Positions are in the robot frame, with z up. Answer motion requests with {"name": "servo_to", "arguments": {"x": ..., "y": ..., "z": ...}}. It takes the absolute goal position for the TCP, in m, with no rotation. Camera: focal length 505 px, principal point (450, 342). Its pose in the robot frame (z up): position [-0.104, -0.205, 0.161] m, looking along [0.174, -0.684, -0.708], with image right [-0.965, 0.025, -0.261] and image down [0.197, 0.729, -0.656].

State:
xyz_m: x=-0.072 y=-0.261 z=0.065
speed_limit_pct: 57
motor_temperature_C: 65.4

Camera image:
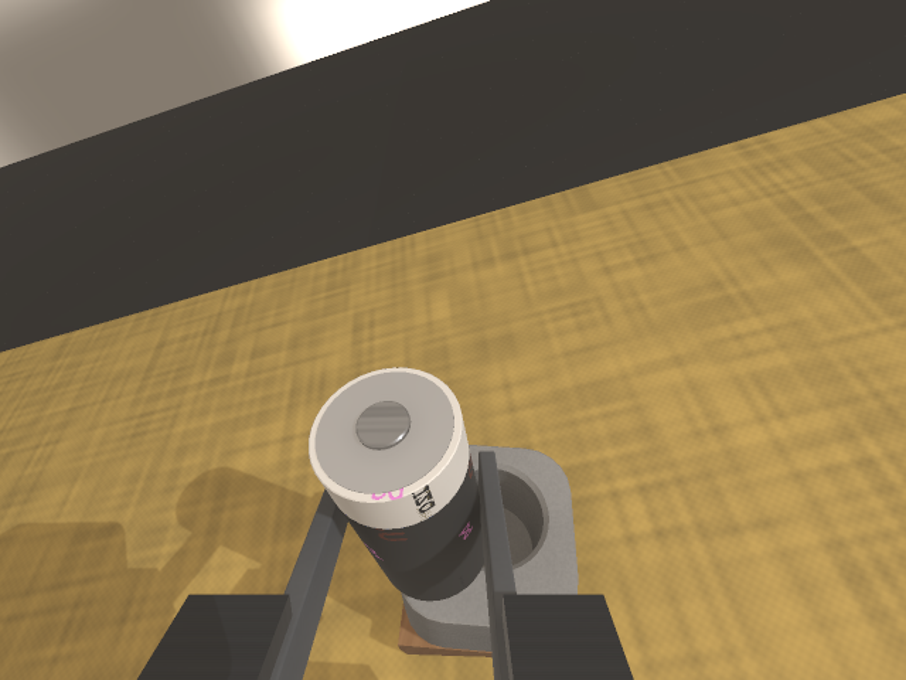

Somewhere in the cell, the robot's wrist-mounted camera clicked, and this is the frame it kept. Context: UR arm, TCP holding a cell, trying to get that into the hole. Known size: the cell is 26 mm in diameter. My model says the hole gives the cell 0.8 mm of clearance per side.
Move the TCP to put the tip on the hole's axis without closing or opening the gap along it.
{"name": "servo_to", "arguments": {"x": -0.087, "y": -0.272, "z": 0.061}}
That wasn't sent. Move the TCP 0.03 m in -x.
{"name": "servo_to", "arguments": {"x": -0.102, "y": -0.261, "z": 0.065}}
